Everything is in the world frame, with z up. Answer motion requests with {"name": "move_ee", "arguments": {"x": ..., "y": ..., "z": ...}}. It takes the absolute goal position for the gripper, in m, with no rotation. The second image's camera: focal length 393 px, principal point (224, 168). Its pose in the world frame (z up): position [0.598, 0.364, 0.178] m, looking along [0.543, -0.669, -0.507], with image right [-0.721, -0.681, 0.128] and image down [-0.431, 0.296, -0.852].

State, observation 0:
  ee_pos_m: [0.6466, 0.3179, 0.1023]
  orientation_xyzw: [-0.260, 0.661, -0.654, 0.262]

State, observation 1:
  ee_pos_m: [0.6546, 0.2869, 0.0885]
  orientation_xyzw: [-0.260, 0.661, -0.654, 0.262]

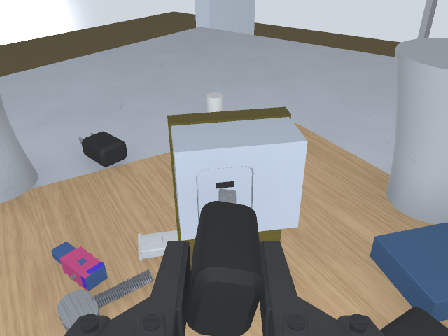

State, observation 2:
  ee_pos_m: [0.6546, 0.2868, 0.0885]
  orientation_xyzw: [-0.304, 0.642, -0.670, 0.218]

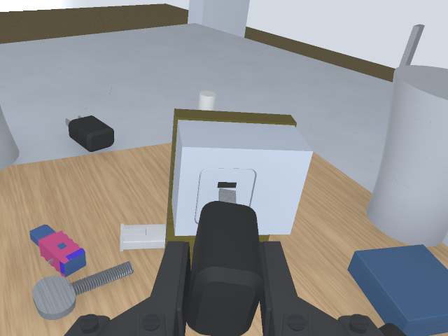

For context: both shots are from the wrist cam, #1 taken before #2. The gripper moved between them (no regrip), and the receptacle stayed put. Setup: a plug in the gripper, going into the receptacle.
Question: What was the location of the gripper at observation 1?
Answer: [0.6546, 0.2869, 0.0885]
